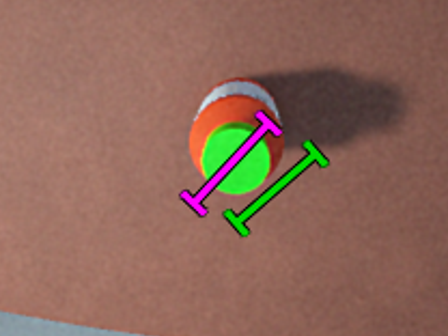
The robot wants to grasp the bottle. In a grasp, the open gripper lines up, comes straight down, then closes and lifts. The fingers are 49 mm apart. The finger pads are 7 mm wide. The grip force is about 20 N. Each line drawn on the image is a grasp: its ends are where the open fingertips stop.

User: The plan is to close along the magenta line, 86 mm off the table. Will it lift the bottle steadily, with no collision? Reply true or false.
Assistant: true
